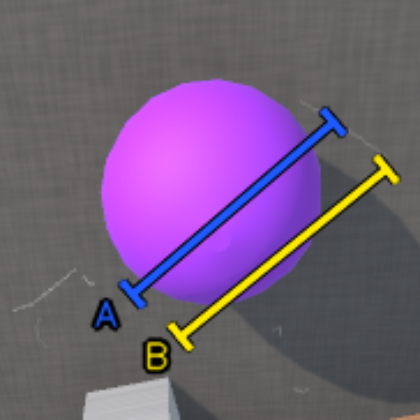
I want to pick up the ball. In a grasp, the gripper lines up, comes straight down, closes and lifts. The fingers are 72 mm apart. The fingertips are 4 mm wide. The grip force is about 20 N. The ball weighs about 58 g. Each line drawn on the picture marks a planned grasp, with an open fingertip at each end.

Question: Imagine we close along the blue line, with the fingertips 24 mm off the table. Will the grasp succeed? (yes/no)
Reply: yes
